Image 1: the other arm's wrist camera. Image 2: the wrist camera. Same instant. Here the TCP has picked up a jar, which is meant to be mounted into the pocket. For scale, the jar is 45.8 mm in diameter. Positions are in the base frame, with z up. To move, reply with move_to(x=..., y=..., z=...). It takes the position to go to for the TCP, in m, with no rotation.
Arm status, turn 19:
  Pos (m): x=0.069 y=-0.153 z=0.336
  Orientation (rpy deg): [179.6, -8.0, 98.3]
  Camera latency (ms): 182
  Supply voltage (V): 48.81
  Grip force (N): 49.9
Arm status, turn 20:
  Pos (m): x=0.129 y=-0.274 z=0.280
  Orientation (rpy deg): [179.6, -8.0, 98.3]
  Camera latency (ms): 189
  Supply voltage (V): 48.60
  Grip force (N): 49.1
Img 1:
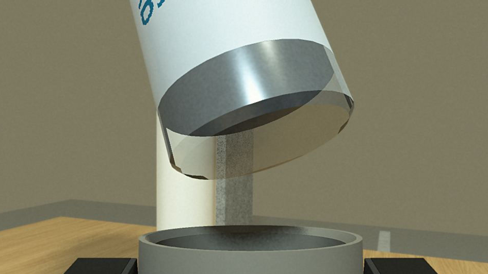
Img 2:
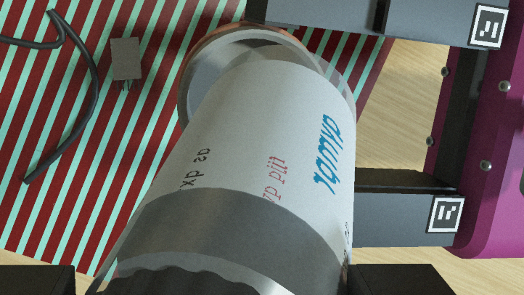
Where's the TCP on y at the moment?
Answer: -0.274

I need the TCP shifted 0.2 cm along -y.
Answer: move_to(x=0.129, y=-0.276, z=0.280)
